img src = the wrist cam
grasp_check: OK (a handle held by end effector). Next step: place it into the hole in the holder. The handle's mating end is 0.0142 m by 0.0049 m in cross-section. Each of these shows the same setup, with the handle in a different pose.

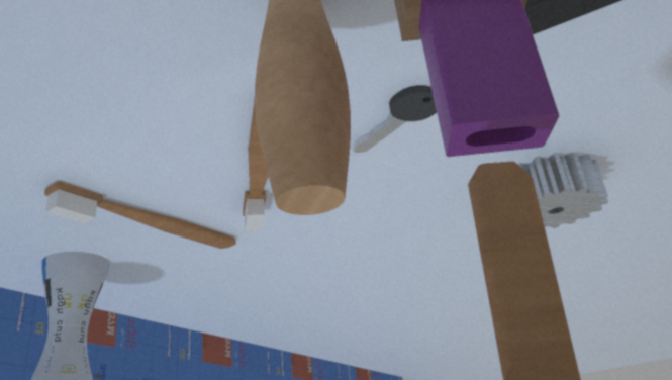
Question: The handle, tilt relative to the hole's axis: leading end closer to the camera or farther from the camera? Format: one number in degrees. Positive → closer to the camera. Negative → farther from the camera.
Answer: 1

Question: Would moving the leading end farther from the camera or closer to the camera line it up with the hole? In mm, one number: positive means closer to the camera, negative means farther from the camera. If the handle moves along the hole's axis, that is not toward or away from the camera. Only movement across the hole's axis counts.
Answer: -7
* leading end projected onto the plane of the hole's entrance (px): (486, 124)

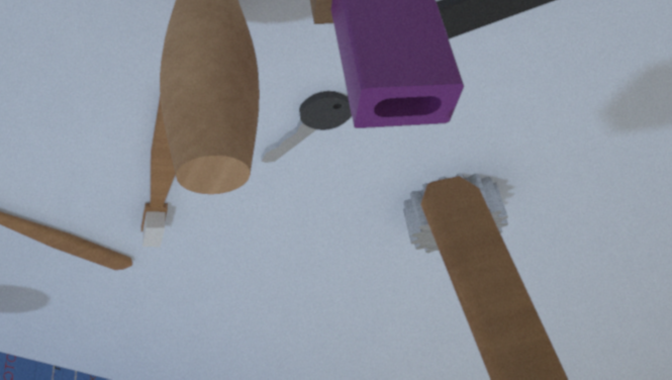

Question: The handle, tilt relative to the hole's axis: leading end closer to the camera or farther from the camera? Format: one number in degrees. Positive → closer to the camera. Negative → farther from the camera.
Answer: 3

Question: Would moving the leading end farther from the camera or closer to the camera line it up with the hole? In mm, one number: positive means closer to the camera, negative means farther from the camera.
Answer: 3
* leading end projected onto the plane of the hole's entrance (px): (423, 110)

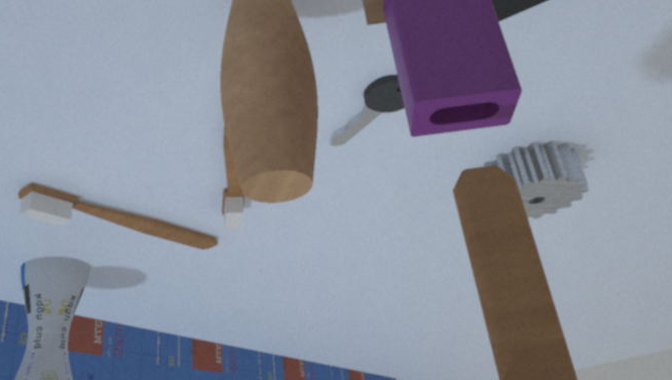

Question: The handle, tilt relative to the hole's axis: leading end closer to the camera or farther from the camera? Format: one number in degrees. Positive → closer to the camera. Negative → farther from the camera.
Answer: 0

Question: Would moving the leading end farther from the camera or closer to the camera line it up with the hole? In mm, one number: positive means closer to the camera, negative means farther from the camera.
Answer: 0
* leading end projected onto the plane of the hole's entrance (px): (464, 113)

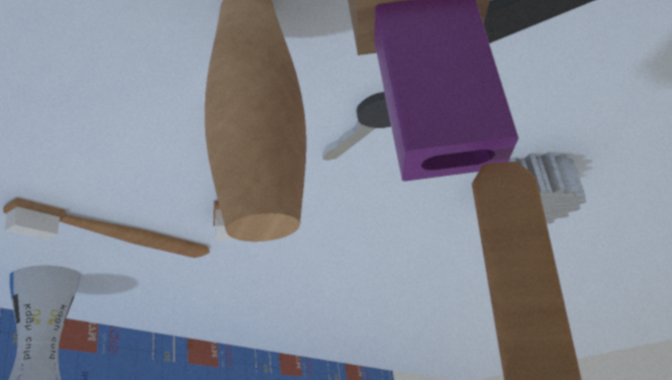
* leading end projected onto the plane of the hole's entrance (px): (497, 153)

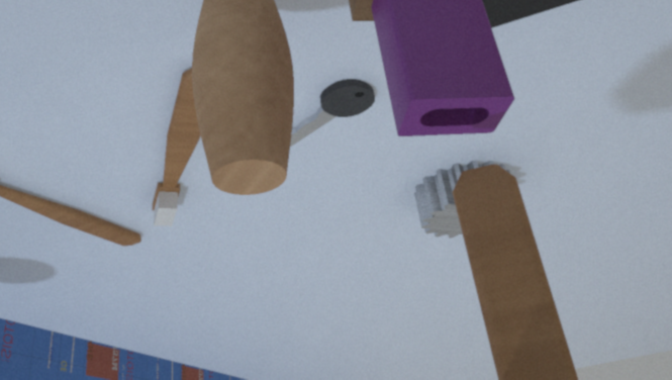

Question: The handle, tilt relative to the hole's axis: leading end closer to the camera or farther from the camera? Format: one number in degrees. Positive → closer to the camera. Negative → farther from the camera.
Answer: 0

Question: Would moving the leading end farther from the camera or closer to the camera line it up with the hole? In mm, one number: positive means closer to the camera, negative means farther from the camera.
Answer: 1
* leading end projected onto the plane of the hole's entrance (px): (464, 116)

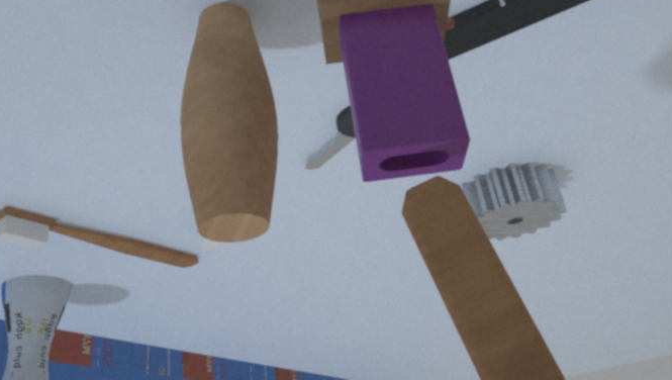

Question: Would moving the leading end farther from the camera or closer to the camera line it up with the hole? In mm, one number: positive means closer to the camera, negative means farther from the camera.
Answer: -5
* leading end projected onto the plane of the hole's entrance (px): (415, 151)

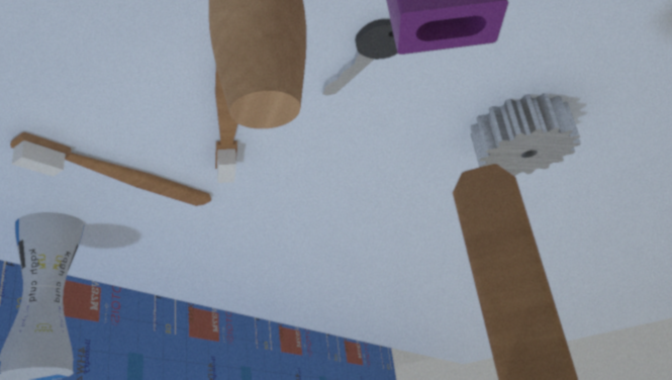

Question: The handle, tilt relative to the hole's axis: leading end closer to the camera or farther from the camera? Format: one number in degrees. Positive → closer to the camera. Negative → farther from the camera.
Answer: -2

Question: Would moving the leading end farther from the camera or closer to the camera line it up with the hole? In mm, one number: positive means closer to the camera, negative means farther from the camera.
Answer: 10
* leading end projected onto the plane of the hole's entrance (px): (448, 53)

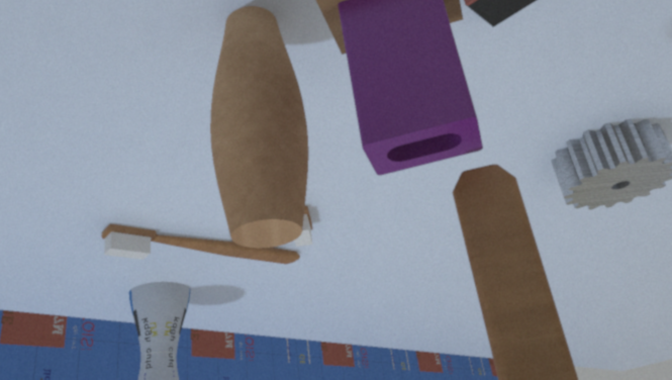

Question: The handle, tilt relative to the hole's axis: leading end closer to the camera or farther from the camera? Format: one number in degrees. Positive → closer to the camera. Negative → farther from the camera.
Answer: 0

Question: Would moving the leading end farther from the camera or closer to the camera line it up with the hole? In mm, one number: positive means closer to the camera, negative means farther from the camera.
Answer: 8
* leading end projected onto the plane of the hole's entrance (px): (474, 152)
